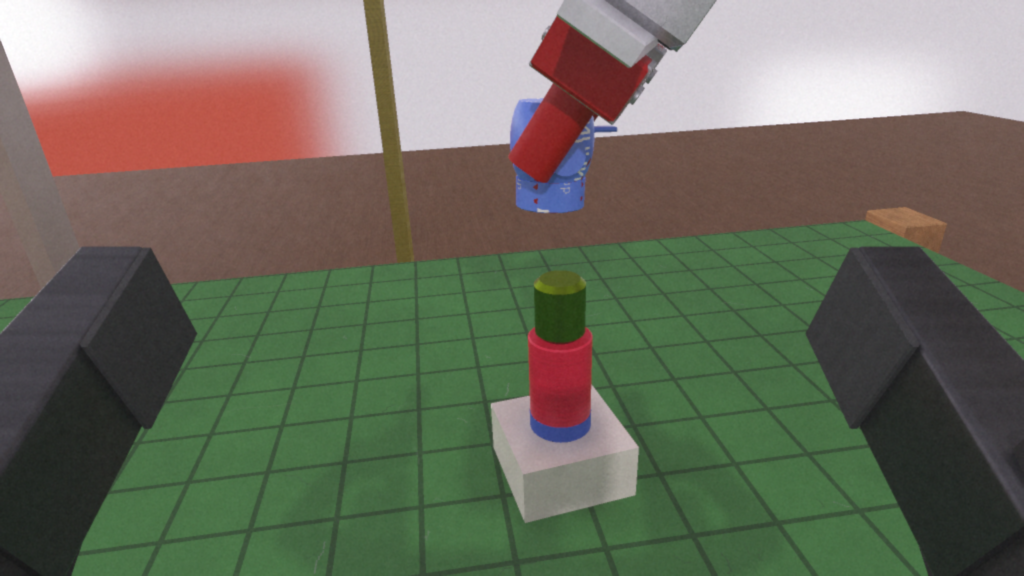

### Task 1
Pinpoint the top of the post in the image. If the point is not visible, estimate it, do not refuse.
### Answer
(559, 278)
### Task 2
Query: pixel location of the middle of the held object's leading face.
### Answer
(549, 205)
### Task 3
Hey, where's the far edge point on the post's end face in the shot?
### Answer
(559, 270)
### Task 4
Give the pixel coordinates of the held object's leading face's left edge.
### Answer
(515, 204)
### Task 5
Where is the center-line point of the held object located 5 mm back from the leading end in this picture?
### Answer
(550, 190)
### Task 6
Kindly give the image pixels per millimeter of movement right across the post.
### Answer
2.8
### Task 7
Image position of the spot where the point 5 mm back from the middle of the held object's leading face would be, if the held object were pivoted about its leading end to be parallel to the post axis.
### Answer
(549, 190)
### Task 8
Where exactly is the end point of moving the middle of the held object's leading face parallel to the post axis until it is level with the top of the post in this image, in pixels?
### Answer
(550, 274)
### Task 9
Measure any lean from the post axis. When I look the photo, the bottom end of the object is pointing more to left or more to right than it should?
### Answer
left
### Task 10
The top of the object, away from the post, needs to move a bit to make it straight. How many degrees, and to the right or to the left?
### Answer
2° to the left
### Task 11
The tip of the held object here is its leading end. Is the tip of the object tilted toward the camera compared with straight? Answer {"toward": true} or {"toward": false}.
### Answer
{"toward": true}
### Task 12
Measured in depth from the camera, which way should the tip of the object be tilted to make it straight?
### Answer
Away from the camera
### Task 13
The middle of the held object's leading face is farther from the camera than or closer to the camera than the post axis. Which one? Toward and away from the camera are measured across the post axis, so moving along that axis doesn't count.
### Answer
Farther
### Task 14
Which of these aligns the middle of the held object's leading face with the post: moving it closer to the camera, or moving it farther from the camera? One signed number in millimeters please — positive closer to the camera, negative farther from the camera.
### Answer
3
